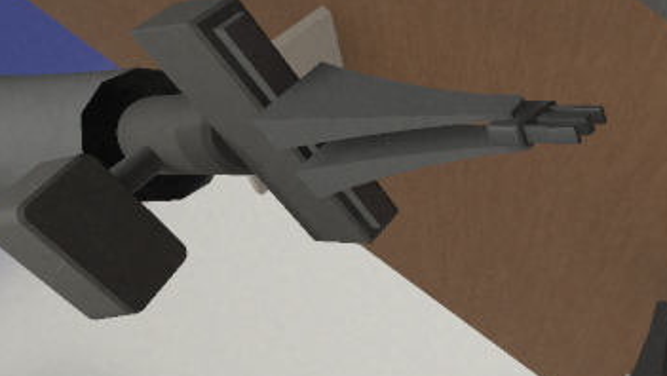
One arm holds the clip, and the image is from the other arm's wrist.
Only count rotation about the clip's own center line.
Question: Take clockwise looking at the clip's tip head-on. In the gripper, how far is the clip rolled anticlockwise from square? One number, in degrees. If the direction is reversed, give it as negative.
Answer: -12.3
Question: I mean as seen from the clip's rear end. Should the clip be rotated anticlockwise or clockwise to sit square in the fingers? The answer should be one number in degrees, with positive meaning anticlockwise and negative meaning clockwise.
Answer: -12.3
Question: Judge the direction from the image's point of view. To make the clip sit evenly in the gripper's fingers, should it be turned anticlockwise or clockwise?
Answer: Anticlockwise
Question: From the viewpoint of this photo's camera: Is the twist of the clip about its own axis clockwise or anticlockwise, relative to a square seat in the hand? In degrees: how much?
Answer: Clockwise, 12.3 degrees
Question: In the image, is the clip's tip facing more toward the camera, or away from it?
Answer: Toward
